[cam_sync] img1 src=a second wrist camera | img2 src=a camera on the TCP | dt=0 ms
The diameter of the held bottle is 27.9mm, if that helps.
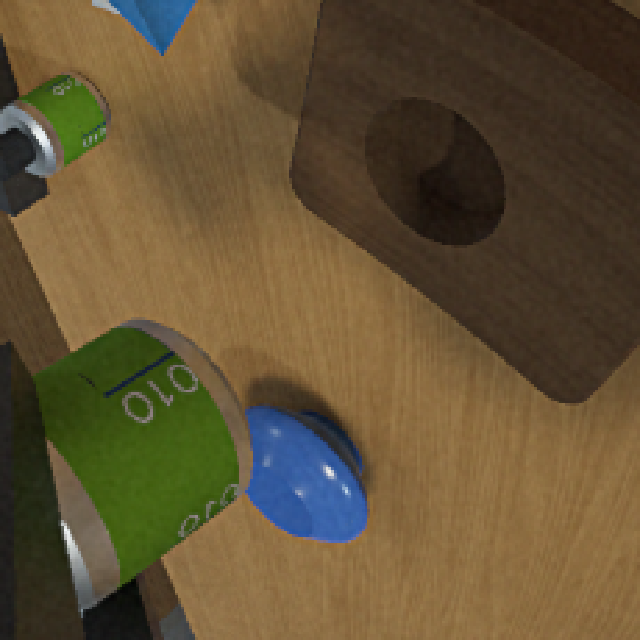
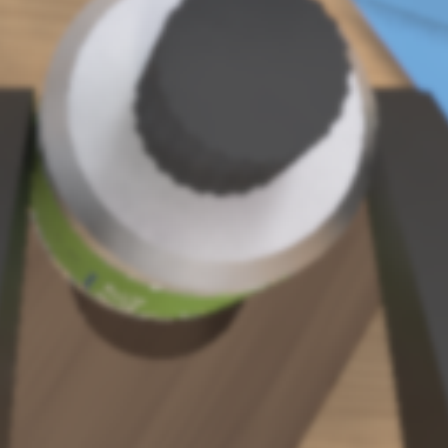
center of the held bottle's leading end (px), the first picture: (188,404)
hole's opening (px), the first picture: (432,174)
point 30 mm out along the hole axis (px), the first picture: (341,261)
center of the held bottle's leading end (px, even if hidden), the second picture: (160,187)
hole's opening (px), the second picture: (159,270)
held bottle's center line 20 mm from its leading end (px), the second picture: (197,140)
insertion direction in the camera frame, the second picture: [0.00, 0.35, 0.94]
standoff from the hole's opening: 66 mm
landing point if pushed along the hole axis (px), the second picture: (158,270)
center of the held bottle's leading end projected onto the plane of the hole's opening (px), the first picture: (432,175)
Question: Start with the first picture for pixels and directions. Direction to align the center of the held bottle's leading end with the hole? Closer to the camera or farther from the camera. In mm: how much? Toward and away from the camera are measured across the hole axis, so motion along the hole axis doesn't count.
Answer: 0 mm
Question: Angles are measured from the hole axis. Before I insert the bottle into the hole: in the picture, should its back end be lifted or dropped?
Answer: Dropped
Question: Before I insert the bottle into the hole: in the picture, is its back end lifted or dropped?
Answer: Lifted
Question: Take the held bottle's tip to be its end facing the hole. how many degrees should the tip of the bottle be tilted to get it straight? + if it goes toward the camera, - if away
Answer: +5.8°
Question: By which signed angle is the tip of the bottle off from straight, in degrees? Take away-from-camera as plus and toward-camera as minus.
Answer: +5.8°
